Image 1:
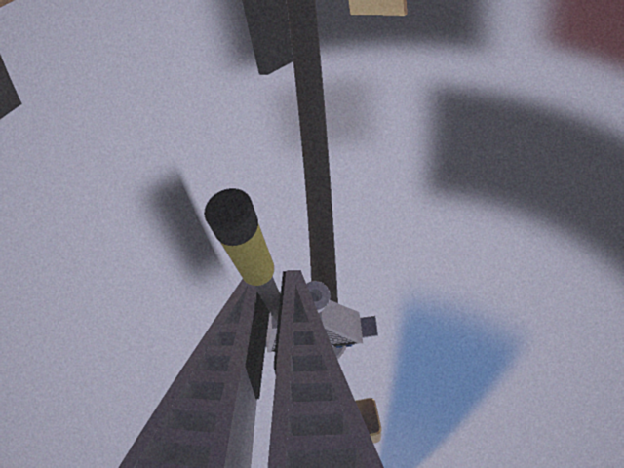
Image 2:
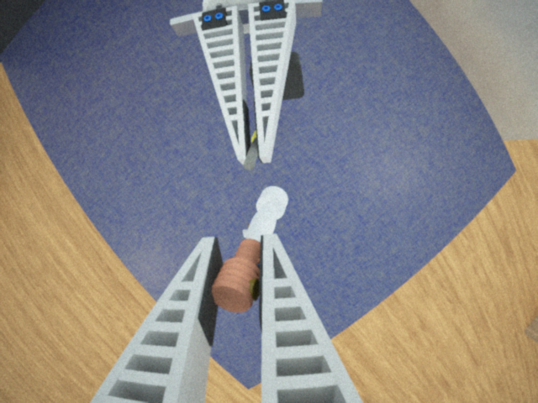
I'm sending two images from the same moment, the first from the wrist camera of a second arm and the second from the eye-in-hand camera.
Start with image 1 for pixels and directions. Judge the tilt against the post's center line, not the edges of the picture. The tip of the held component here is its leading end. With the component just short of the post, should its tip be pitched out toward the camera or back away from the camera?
Back away from the camera
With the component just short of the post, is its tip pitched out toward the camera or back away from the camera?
Out toward the camera
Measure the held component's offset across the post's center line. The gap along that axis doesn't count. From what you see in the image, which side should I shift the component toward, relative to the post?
The left
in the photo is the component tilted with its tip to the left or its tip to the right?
right
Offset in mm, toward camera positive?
-12 mm
